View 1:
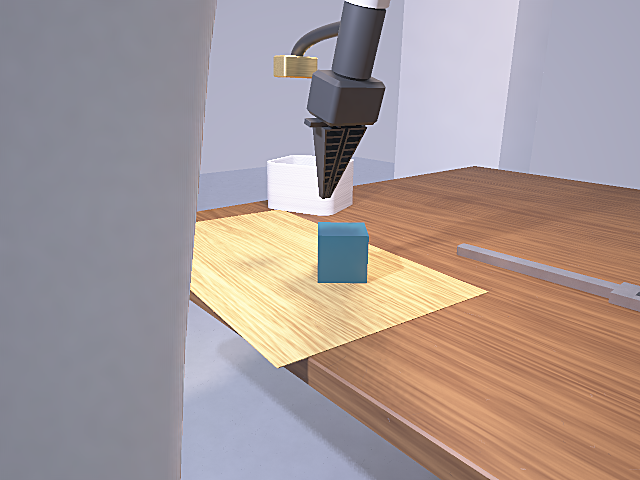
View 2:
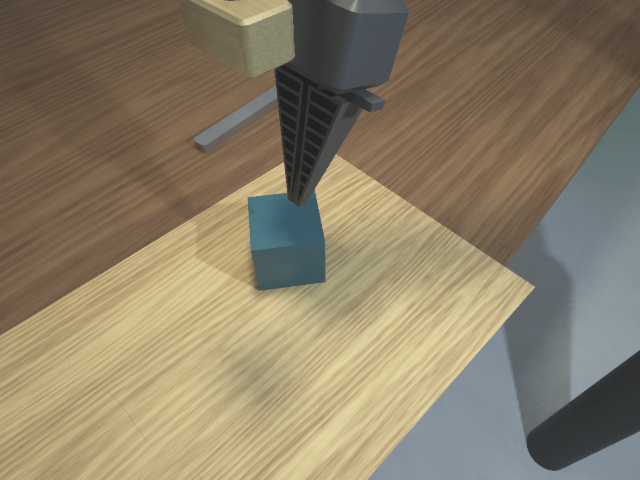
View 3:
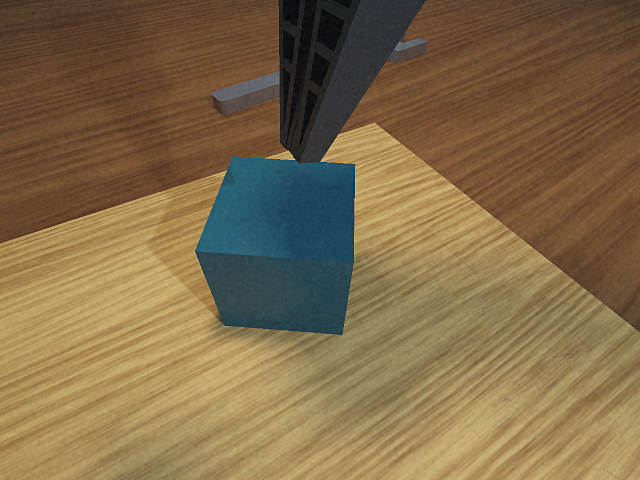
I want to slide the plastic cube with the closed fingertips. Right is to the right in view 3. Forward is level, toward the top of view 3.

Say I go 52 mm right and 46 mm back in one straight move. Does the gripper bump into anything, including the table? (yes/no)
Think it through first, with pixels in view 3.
Path of the gripper's tip: (299, 152) to (533, 283)
Height above the table: 102 mm to 102 mm
Nothing is in the way.
Answer: no
